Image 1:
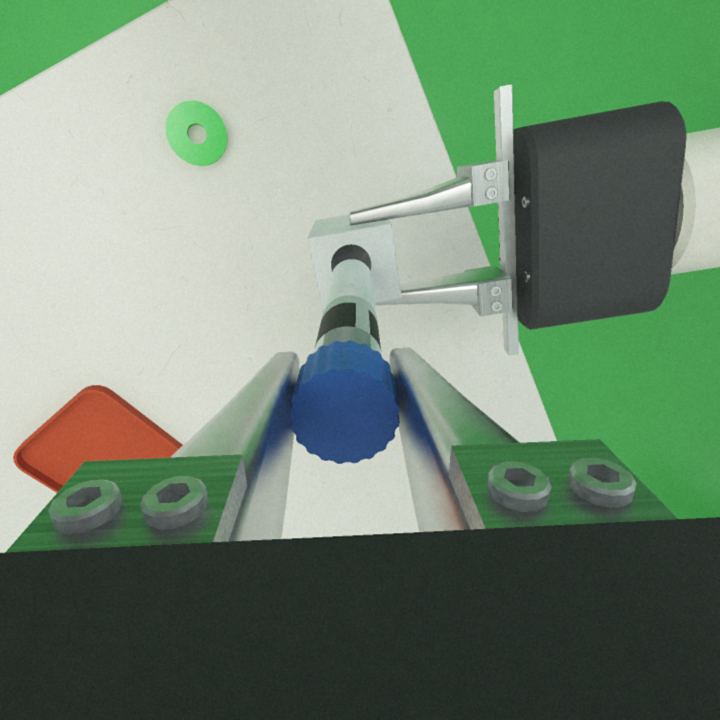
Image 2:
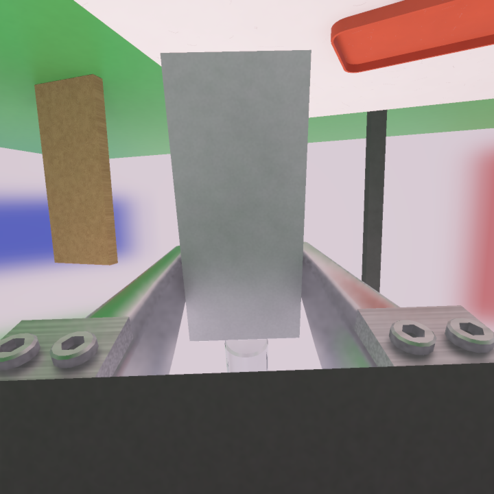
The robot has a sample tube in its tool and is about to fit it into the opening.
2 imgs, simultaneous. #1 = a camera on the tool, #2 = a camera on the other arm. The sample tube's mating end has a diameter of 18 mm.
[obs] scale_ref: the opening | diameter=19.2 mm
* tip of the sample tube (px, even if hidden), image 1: (351, 279)
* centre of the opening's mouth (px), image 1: (351, 265)
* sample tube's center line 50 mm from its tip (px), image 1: (349, 315)
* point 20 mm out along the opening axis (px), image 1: (352, 274)
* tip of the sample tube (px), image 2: (246, 340)
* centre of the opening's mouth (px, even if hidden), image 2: (237, 306)
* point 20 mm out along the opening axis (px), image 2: (239, 348)
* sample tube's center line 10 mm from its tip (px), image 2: (247, 359)
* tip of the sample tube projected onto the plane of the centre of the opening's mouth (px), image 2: (245, 305)
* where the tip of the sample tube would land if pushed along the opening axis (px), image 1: (350, 271)

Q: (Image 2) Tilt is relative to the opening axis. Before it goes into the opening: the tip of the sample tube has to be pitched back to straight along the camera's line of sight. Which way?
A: Away from the lens

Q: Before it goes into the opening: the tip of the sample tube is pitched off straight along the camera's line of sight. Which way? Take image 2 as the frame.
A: Toward the lens

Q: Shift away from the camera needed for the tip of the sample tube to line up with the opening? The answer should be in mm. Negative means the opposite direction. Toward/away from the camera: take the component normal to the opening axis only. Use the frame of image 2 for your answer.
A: -0.7
